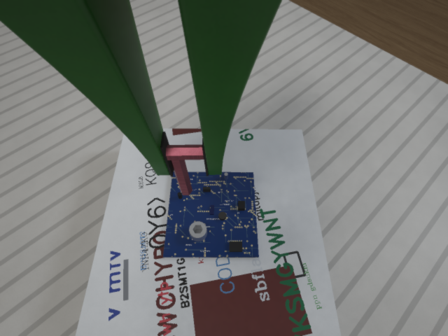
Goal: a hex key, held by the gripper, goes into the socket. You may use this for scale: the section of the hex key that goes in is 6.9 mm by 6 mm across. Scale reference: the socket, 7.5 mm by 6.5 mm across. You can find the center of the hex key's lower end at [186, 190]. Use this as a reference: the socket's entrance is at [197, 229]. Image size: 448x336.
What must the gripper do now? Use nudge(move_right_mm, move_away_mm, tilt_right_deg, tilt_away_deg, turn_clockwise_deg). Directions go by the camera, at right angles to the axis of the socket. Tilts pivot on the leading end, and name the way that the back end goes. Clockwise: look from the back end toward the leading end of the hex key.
nudge(1.8, -4.2, 2, -1, 0)

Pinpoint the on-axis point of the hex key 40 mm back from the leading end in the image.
[173, 148]

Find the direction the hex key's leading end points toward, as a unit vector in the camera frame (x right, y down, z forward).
[0.02, 0.53, 0.85]

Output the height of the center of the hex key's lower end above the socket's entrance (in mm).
54 mm

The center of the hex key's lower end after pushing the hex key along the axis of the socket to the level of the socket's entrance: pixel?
[194, 224]

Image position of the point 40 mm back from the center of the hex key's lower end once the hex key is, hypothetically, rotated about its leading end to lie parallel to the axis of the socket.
[177, 149]
